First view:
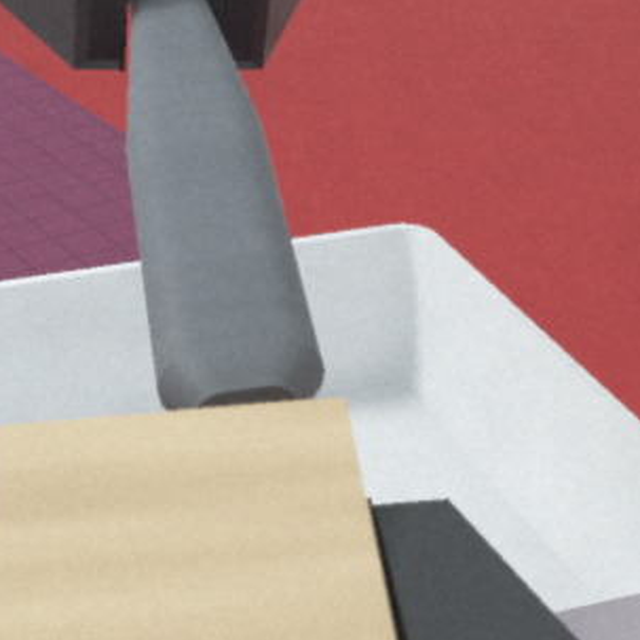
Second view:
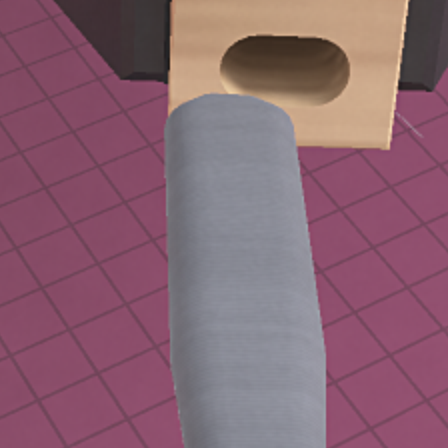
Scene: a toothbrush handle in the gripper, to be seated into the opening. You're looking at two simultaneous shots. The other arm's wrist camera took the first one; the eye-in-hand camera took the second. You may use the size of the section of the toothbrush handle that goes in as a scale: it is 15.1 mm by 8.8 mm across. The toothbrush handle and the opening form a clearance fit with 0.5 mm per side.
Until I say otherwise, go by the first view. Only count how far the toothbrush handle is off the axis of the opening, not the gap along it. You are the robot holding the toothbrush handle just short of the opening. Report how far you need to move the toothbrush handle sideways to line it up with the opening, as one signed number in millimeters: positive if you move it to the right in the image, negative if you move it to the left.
-7.2 mm

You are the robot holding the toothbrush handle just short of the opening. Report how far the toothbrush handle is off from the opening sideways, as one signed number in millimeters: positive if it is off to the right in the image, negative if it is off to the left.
+7.2 mm

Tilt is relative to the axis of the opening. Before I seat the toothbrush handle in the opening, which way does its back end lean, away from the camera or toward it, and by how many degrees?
Away from the camera, by 2 degrees.

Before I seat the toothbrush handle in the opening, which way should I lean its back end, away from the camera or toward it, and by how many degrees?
Toward the camera, by 2 degrees.

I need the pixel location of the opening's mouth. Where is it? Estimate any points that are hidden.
(172, 505)

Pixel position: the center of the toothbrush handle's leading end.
(247, 411)

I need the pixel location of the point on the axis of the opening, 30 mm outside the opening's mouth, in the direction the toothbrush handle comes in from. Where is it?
(153, 273)

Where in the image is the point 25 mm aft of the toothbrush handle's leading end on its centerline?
(214, 242)

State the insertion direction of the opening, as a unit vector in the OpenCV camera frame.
[0.05, 0.61, -0.79]

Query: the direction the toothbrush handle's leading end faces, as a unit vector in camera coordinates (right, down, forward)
[0.08, 0.58, -0.81]

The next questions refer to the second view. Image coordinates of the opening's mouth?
(285, 71)

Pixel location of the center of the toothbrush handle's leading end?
(227, 113)

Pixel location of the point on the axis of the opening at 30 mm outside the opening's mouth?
(296, 211)

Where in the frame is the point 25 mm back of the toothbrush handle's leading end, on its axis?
(238, 244)

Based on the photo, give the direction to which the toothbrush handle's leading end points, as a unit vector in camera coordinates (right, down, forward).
[-0.06, -0.63, 0.78]

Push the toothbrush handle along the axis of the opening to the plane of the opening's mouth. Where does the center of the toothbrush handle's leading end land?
(226, 69)

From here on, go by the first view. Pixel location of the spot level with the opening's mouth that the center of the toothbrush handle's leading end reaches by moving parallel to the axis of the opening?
(258, 498)
